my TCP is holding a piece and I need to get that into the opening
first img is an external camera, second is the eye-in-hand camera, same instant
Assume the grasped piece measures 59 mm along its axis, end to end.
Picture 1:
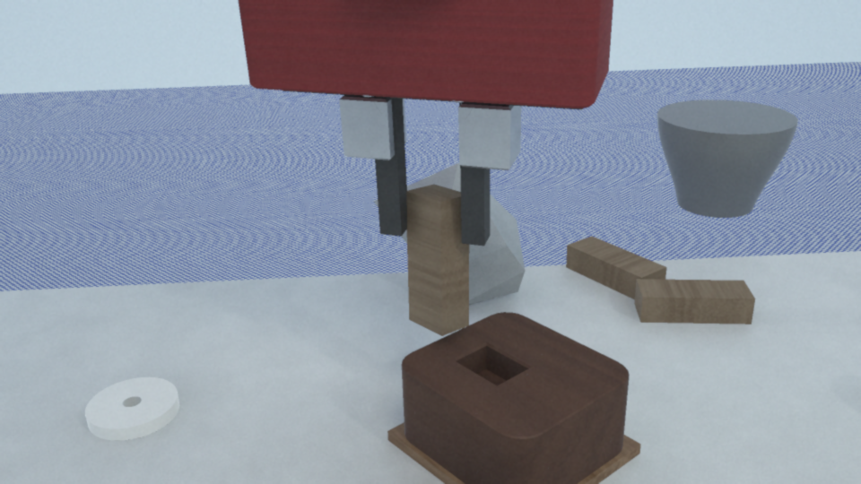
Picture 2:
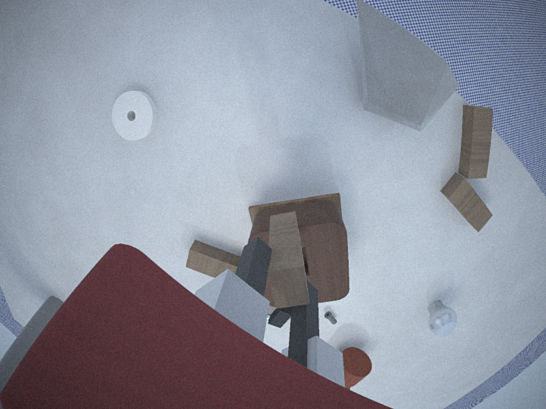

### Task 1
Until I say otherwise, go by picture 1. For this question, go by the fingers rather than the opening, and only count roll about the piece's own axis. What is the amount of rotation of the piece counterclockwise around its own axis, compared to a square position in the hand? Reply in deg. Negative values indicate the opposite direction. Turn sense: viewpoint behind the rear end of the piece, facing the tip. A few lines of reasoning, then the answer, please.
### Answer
Across its tip, its midline runs from [425, 327] to [452, 317]
Square in the fingers, that would run from [433, 330] to [444, 315]
So it's rolled about 32° clockwise
=> -32
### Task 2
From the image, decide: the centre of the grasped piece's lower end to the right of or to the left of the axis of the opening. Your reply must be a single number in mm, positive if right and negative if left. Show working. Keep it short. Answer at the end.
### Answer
Tip at [438, 322], opening at [491, 362]
Gap along the axis ≈ 5.8 mm
Pushed straight in, it lands at [439, 334]
Its miss has a component of 52.0 px left
Scale that way ≈ 2.36 px/mm
Offset = 52.0 / 2.36 = 22.0 mm
=> -22.0
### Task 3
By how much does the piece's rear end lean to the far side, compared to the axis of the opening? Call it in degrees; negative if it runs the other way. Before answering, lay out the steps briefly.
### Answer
If it were straight, the piece would be seen about 60° from end-on
It's seen about 65° from end-on
Its rear end leans 65 - 60 = 5° to the far side, so its tip points to the near side
=> 5
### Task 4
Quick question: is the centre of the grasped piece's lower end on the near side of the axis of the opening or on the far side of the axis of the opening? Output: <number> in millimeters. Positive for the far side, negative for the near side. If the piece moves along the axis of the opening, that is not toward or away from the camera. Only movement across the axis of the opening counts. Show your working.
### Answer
Picture 1: tip at [438, 322], opening at [491, 362]
Picture 2: tip at [285, 229], opening at [294, 263]
Let g be the gap along the axis, d the offset away from picture 1's camera, and s the offset to the right in picture 1
s ≈ -22.1 mm
In picture 1 it looks 16.9 mm out along the axis: 0.84 g + 0.54 d + 0.02 s = 16.9
In picture 2 it looks -21.6 mm out along the axis: 0.61 g - 0.66 d + 0.45 s = -21.6
Solving: g = 5.8 mm, d = 23.0 mm
=> 23.0
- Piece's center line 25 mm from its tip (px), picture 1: [438, 269]
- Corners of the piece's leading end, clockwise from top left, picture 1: [409, 319], [435, 310], [469, 325], [442, 336]
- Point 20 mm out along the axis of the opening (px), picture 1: [491, 320]
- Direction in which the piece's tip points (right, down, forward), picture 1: [0.02, 0.94, 0.33]
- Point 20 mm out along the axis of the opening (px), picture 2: [294, 281]
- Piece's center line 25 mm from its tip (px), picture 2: [287, 249]
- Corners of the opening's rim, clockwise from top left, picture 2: [278, 251], [304, 247], [308, 274], [284, 277]
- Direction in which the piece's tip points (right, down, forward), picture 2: [0.02, -0.36, 0.93]
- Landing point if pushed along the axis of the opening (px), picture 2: [286, 224]
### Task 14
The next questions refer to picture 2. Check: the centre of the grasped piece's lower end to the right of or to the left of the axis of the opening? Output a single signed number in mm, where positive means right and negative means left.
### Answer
-6.0
